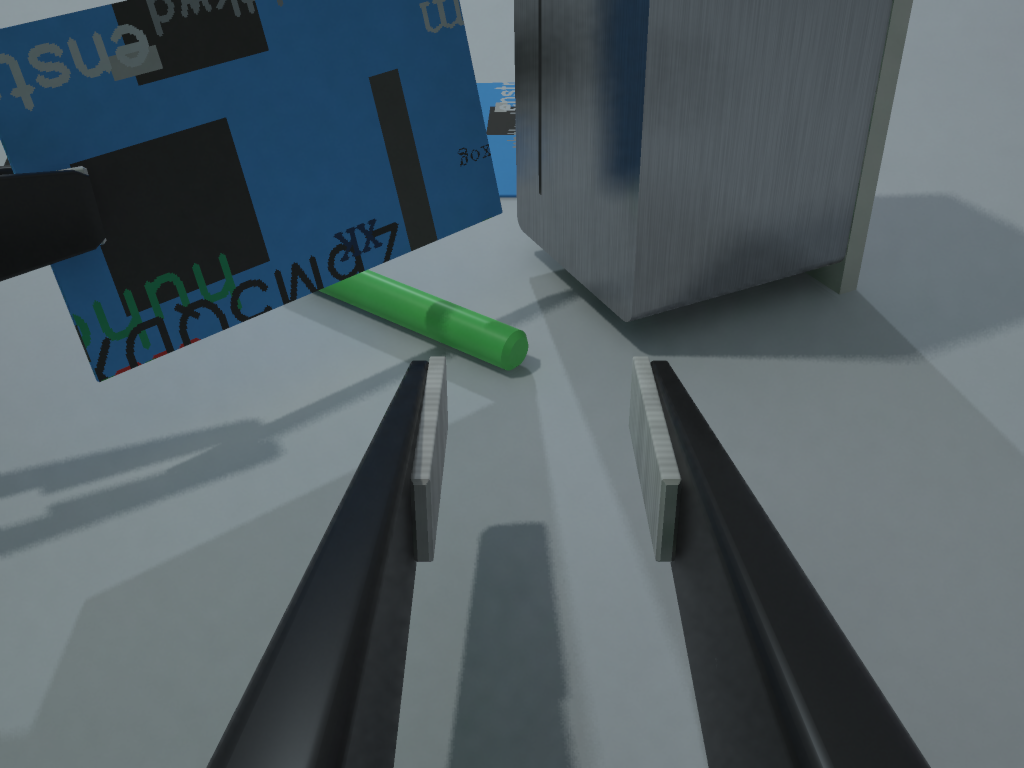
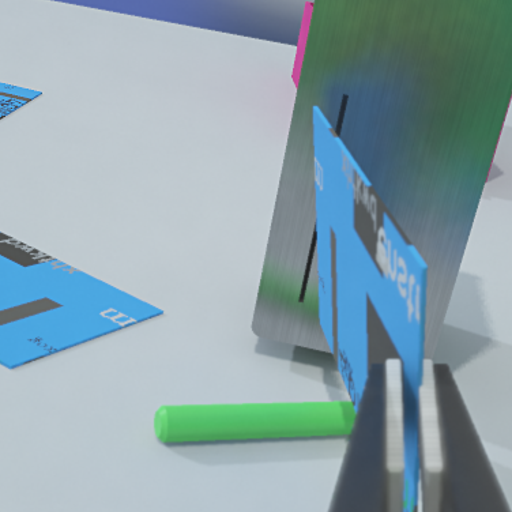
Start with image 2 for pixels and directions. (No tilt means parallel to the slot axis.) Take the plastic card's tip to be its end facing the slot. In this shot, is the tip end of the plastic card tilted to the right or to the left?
It's tilted to the left.
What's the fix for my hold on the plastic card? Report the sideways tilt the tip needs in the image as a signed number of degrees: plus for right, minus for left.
15°
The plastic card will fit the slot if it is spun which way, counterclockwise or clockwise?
clockwise
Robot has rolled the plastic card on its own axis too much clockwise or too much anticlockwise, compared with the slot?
anticlockwise
